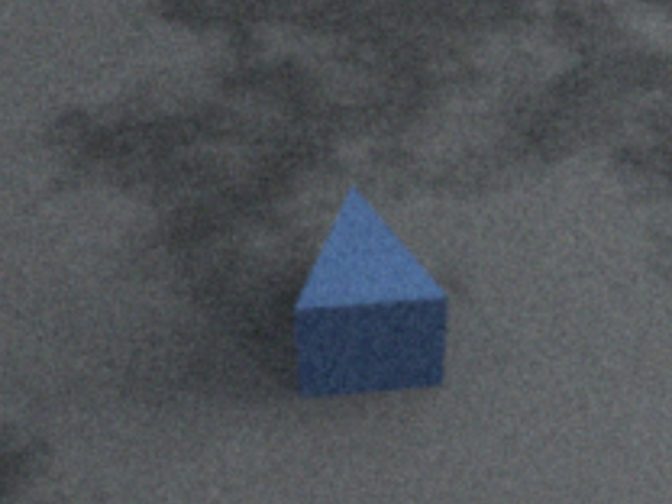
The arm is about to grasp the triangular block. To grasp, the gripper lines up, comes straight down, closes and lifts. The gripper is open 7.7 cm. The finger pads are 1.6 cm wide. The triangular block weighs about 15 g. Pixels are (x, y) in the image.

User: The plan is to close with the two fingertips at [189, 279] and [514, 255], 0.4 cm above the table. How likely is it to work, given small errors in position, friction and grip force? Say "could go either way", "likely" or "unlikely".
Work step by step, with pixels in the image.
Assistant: Way in: clear.
The fingers overlap it by 2.3 cm from their tips.
Width at the pads: 0.8 cm
Once gripped, the pads press on it about 20° from head-on.
Weight: about 15 g
Center of mass: [365, 307], 2.1 cm horizontally from the middle of where it's gripped
The pads can hold that.
Answer: likely
